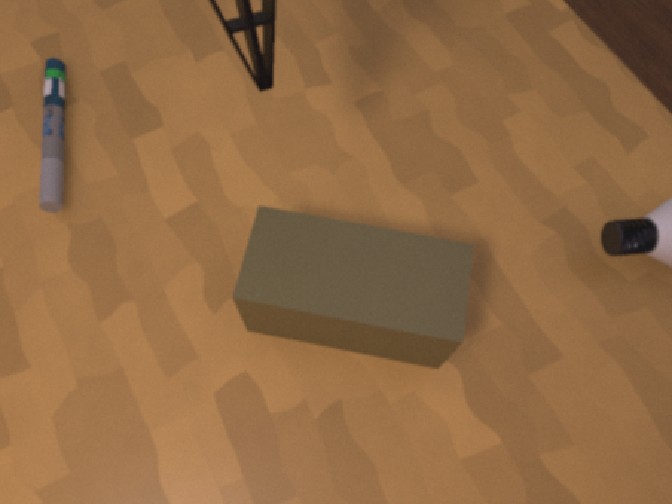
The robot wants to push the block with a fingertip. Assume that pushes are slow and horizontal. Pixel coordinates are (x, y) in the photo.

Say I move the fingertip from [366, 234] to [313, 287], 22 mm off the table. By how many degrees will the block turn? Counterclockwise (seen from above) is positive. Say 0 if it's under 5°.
27
